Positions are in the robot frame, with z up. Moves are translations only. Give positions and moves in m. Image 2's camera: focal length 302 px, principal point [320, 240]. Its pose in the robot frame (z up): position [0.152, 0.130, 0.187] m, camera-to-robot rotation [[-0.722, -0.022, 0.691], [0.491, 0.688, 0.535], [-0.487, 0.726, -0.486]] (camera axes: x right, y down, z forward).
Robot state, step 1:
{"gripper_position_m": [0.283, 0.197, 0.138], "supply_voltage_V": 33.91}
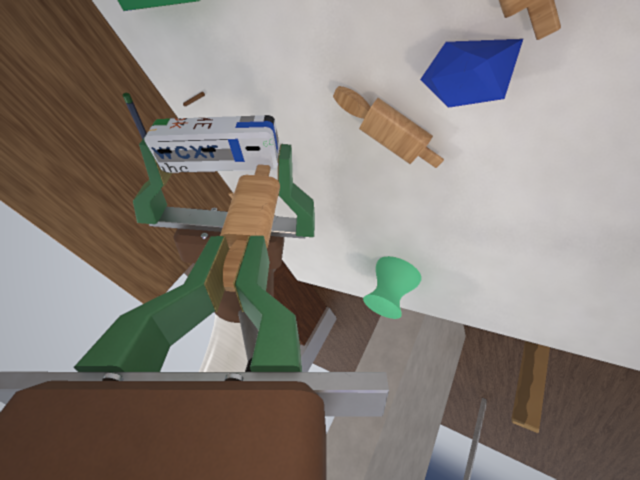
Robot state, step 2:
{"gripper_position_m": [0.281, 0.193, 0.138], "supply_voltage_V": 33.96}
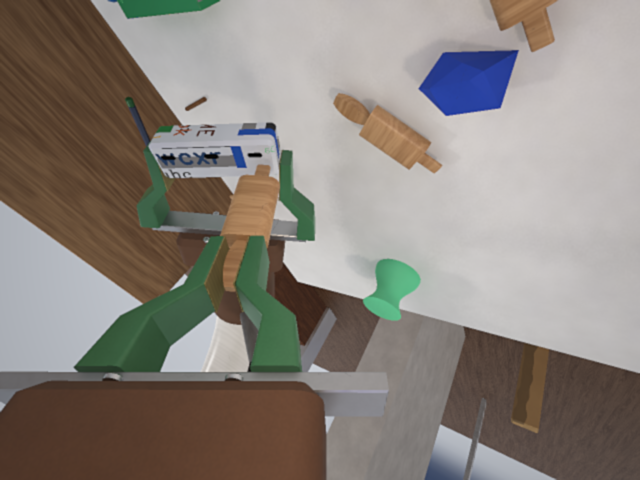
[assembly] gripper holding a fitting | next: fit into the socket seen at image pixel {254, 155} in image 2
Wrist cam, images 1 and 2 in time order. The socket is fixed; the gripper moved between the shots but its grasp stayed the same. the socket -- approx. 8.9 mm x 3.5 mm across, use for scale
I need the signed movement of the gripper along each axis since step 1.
[-0.002, -0.004, 0.000]

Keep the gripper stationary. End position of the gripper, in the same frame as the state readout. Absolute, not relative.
[0.281, 0.193, 0.138]
